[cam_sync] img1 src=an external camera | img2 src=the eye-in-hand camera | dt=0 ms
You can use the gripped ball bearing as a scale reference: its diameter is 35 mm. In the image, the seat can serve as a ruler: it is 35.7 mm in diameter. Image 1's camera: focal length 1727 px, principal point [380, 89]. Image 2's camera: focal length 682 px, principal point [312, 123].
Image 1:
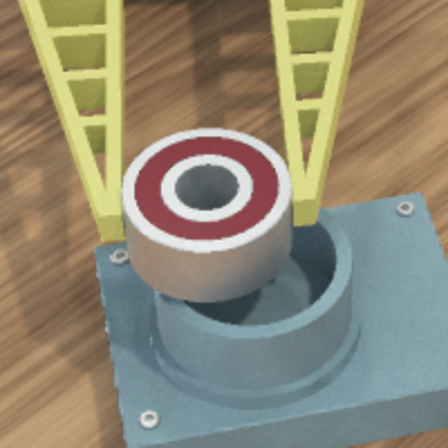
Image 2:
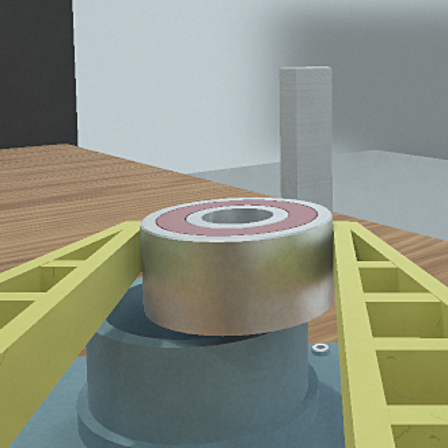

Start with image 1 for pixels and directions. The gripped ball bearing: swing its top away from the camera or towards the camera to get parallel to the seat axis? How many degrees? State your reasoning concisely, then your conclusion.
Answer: If it were straight, the gripped ball bearing would be seen about 43° from end-on
It's seen about 42° from end-on
Its top leans 43 - 42 = 1° towards the camera, so its leading end points away from the camera
So: away, 1°

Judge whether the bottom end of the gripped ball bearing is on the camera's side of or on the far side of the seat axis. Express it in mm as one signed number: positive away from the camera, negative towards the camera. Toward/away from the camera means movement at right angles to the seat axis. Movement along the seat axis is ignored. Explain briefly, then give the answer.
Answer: Image 1: leading end at [209, 238], seat at [252, 260]
Image 2: leading end at [240, 298], seat at [199, 301]
Let g be the gap along the axis, d the offset away from image 1's camera, and s the offset to the right in image 1
s ≈ -8.6 mm
In image 1 it looks 5.1 mm out along the axis: 0.67 g + 0.74 d + 0.01 s = 5.1
In image 2 it looks 0.1 mm out along the axis: 0.94 g - 0.33 d + 0.06 s = 0.1
Solving: g = 2.4 mm, d = 4.9 mm
So: 4.9

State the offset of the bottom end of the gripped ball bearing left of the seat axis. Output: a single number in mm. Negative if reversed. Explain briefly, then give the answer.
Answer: Leading end at [209, 238], seat at [252, 260]
Gap along the axis ≈ 2.4 mm
Pushed straight in, it lands at [210, 246]
Its miss has a component of 41.0 px left
Scale that way ≈ 4.74 px/mm
Offset = 41.0 / 4.74 = 8.6 mm
So: 8.6
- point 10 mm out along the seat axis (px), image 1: [250, 227]
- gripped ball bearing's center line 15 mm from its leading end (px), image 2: [237, 219]
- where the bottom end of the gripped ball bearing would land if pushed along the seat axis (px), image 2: [240, 311]
